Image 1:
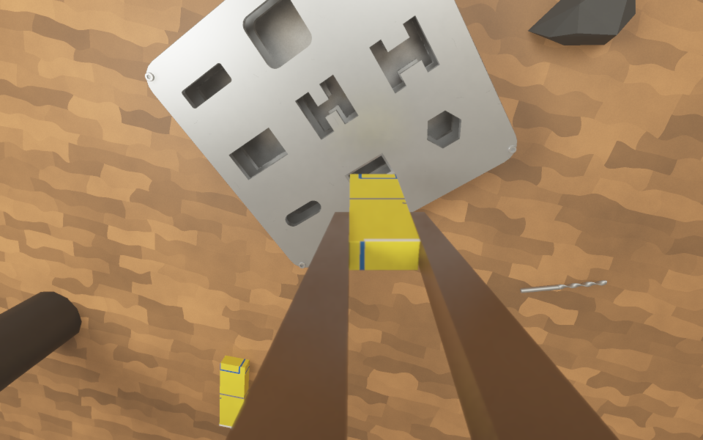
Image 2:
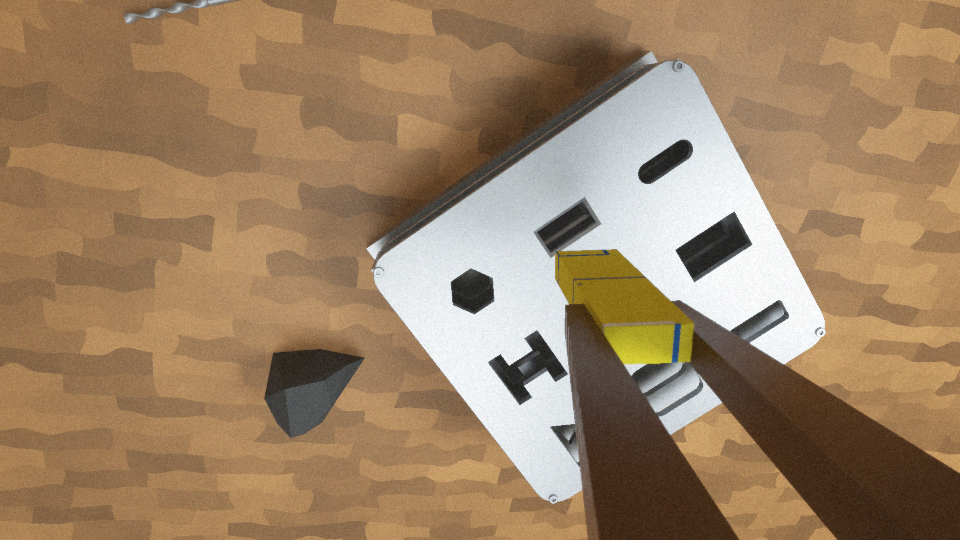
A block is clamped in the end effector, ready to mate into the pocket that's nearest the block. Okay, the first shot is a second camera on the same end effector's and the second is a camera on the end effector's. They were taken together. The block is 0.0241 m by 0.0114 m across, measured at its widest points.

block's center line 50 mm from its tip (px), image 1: [378, 223]
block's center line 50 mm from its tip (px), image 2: [620, 309]

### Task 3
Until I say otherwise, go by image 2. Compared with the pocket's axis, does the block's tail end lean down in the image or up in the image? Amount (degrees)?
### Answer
down, 1.5 degrees

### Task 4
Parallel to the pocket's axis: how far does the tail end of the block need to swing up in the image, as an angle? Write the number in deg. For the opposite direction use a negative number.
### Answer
1.5
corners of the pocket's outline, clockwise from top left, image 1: [347, 176], [381, 156], [391, 172], [357, 191]
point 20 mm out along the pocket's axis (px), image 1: [369, 185]
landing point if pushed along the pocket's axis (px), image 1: [371, 163]
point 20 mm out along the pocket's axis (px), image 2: [578, 237]
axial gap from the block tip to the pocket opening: 37.1 mm

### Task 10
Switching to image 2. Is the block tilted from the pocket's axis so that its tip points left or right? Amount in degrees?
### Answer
right, 1.9 degrees

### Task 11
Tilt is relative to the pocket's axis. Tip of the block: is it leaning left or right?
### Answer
Right.
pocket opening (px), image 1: [369, 174]
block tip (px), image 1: [372, 184]
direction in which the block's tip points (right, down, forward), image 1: [0.00, -0.41, 0.91]

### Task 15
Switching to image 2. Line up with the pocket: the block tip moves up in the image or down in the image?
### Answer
up
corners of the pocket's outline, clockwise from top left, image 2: [537, 232], [583, 201], [597, 223], [551, 253]
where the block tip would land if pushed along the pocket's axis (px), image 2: [564, 242]

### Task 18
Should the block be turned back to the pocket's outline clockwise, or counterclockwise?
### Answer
counterclockwise

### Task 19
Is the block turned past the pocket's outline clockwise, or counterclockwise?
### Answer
clockwise
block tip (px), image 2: [585, 263]
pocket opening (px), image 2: [567, 227]

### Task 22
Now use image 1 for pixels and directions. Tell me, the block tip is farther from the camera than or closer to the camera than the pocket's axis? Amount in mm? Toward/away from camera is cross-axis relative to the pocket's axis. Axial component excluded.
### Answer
closer, 6.8 mm

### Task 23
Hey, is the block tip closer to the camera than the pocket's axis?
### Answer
yes
